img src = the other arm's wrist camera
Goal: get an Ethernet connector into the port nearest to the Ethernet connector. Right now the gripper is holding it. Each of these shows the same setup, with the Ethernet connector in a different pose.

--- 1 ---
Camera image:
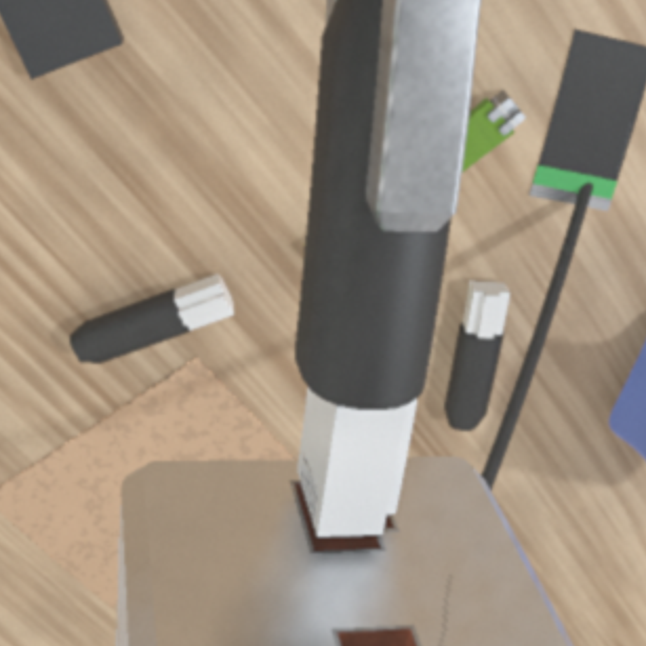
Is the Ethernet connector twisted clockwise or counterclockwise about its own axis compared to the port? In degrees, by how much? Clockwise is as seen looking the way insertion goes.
0°
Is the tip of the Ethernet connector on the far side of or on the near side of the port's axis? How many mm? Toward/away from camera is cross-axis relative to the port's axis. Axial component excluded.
0.0 mm
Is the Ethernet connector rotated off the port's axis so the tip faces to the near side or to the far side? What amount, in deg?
0°

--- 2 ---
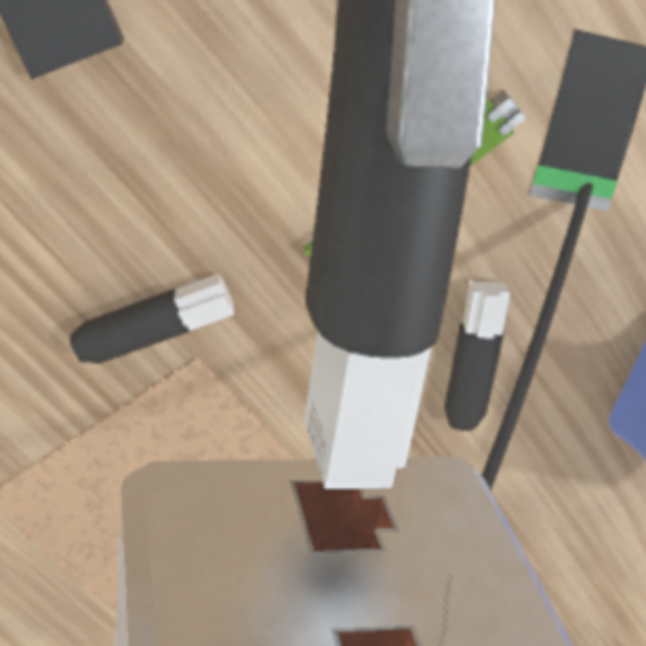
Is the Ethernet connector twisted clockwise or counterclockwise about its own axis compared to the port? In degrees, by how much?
0°
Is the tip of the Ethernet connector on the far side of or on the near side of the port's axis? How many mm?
0.2 mm to the far side
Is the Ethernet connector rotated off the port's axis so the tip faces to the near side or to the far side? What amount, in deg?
2° to the far side

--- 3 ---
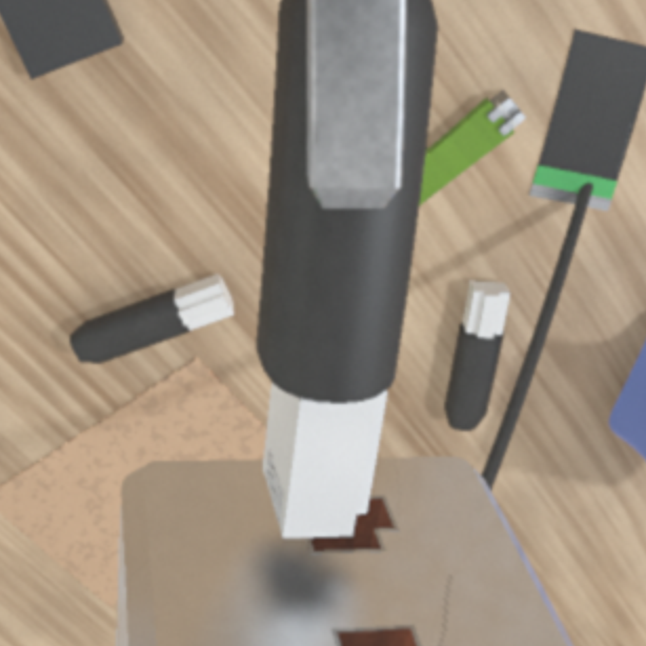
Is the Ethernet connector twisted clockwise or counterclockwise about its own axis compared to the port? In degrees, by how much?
1° counterclockwise
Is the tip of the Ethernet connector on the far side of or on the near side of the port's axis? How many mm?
5.3 mm to the near side
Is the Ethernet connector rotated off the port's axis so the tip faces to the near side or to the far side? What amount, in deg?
0°

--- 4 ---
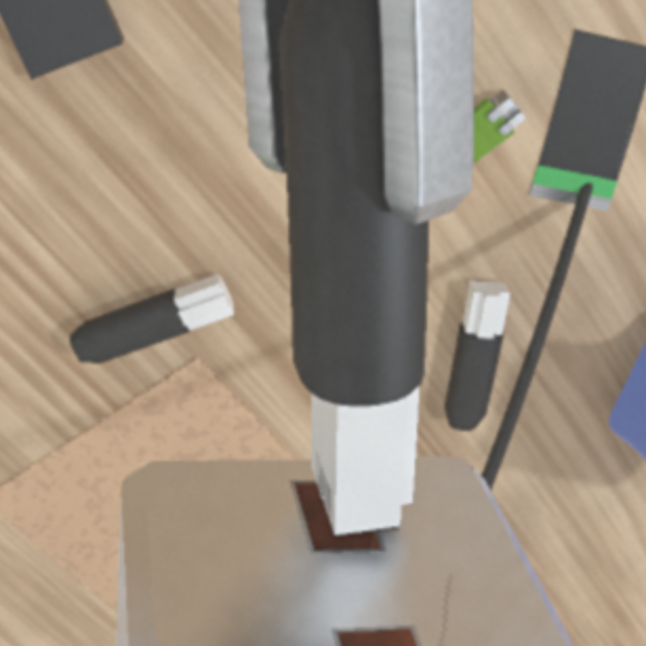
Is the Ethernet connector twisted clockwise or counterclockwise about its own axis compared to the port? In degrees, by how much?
1° counterclockwise
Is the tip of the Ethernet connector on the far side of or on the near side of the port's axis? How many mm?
0.8 mm to the far side

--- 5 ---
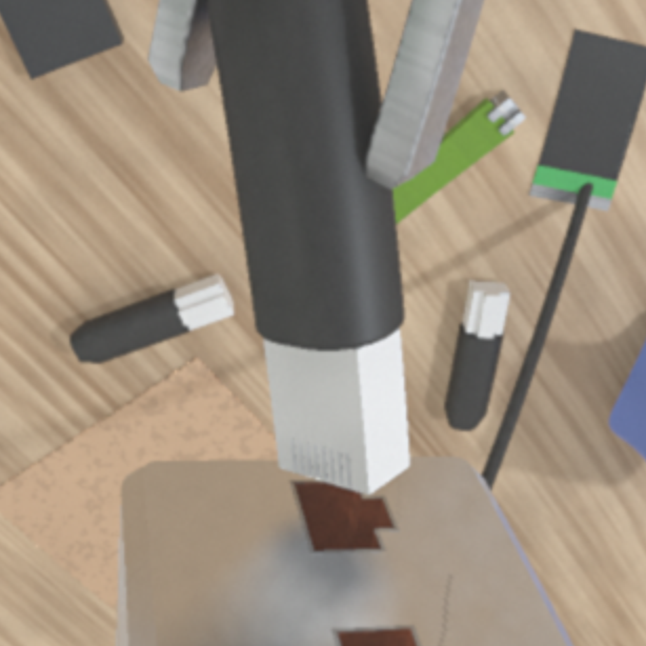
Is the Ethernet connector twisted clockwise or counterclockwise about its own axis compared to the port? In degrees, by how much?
39° counterclockwise
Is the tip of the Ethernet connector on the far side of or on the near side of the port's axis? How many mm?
0.1 mm to the near side
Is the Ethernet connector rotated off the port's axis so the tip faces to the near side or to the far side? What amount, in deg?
5° to the near side
